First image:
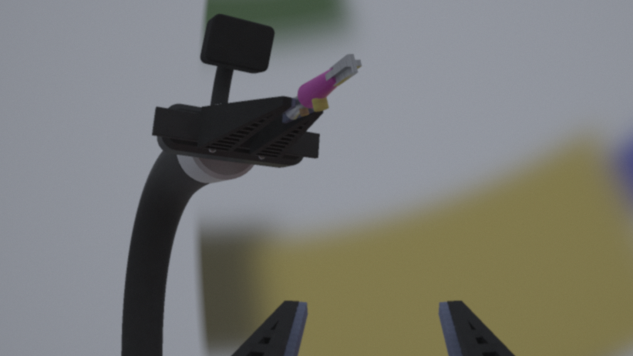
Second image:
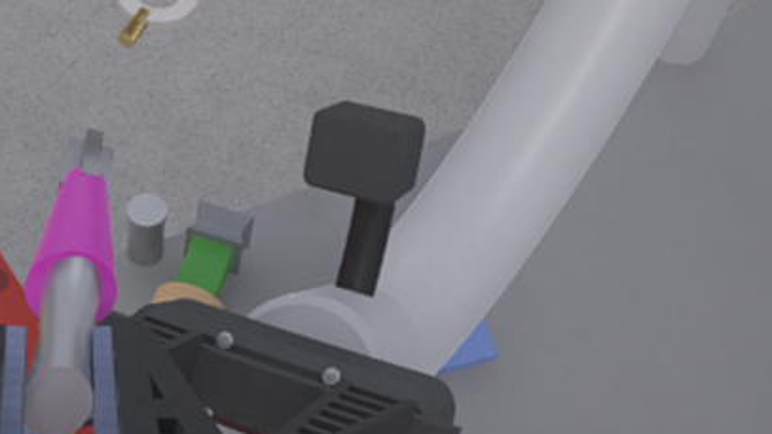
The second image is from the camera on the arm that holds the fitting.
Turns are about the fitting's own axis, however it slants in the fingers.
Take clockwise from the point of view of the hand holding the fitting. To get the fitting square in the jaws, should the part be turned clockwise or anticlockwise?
anticlockwise

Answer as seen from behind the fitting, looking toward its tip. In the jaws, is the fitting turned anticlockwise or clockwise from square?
clockwise

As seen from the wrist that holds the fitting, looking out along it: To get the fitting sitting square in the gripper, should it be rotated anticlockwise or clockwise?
anticlockwise

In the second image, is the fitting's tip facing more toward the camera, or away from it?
away
